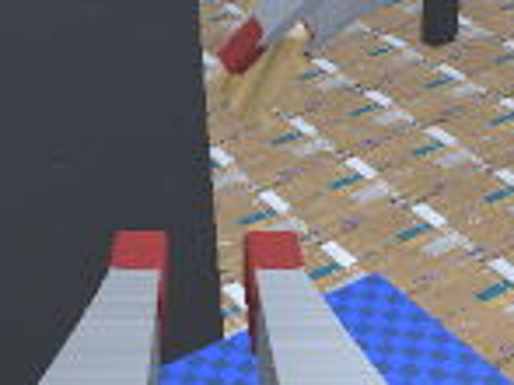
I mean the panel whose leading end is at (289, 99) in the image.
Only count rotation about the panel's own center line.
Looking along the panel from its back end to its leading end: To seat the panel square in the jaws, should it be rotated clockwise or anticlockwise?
Anticlockwise
